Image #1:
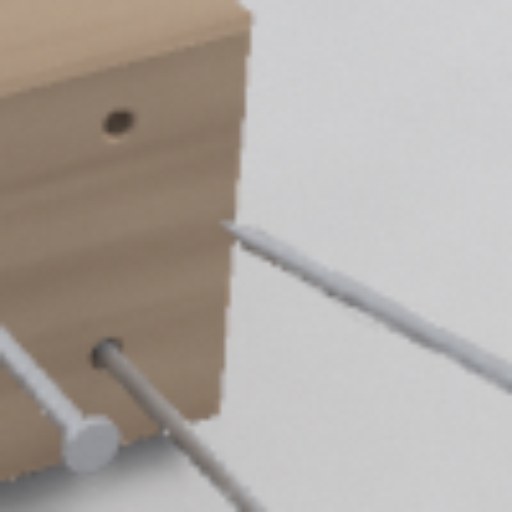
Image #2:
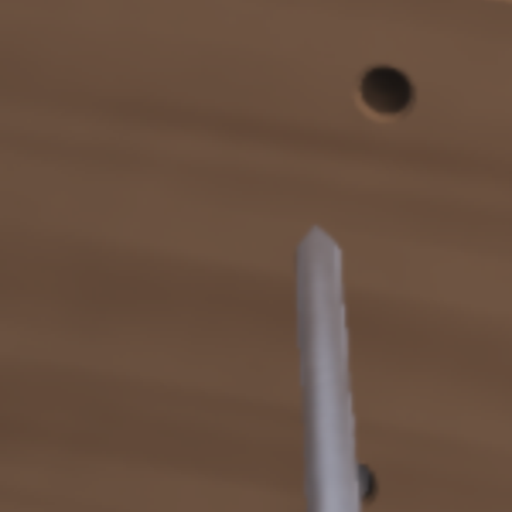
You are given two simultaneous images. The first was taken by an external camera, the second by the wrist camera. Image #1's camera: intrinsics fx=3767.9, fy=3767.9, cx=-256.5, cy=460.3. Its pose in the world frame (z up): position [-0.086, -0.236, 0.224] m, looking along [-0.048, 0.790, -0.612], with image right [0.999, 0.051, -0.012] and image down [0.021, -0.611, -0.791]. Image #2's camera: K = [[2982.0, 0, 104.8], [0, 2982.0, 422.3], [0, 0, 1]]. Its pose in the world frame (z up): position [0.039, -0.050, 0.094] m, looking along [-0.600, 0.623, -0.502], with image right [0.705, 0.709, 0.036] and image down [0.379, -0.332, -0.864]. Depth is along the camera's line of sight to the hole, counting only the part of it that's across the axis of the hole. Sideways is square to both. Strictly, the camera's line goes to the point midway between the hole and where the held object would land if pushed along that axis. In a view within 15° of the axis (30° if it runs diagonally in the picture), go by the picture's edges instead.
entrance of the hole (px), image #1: (119, 125)
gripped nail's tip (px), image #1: (223, 223)
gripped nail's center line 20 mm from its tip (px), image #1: (379, 308)
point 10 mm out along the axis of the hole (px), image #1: (170, 174)
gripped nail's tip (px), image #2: (315, 228)
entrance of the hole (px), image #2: (384, 93)
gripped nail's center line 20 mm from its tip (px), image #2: (325, 391)
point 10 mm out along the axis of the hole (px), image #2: (347, 157)
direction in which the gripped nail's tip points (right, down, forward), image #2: [0.04, -0.47, 0.88]
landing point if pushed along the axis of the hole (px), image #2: (390, 96)
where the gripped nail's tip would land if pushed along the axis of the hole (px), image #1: (123, 125)
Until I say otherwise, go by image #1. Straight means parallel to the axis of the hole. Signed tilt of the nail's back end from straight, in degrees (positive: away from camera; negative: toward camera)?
+8°
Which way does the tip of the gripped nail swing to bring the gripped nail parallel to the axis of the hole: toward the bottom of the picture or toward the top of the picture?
up
